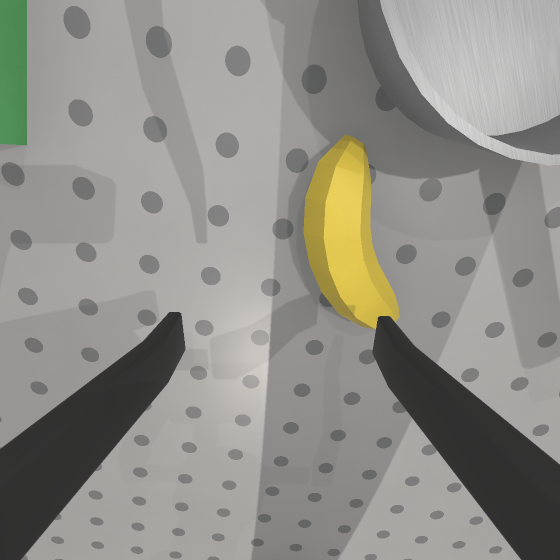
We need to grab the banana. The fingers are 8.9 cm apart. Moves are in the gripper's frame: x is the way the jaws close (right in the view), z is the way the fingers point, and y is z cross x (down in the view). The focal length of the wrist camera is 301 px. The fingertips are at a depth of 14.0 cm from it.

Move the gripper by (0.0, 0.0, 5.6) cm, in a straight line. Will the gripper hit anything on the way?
Yes

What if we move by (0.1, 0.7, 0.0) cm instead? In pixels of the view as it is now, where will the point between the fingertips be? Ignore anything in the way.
(281, 346)

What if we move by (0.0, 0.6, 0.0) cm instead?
(279, 344)

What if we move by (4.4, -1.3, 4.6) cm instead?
(355, 273)

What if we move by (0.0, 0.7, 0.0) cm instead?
(279, 347)

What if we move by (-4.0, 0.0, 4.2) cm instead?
(212, 294)

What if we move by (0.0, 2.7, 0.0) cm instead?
(278, 380)
